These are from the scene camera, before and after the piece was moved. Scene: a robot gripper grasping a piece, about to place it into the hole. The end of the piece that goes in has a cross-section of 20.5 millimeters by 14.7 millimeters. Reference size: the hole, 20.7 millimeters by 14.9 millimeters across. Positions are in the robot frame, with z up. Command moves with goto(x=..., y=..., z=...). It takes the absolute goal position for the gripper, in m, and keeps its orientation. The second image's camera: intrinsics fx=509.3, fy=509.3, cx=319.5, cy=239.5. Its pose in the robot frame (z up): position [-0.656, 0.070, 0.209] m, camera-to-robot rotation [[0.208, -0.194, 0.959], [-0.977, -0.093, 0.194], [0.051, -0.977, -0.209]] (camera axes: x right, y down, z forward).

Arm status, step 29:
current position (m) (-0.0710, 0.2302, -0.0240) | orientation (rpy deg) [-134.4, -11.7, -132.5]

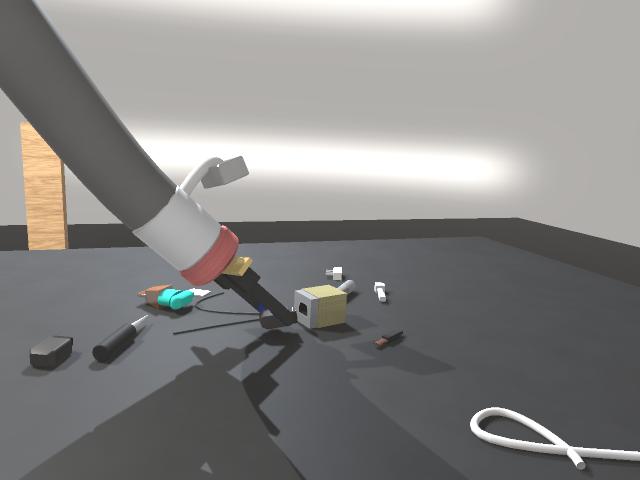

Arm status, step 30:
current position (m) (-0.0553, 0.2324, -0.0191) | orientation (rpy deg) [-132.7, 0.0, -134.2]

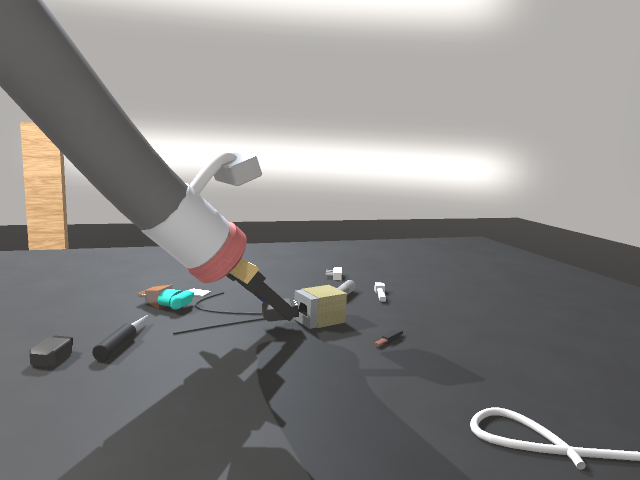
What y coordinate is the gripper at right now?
0.2324
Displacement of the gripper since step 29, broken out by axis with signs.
(0.0157, 0.0022, 0.0049)
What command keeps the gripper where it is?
goto(x=-0.0553, y=0.2324, z=-0.0191)
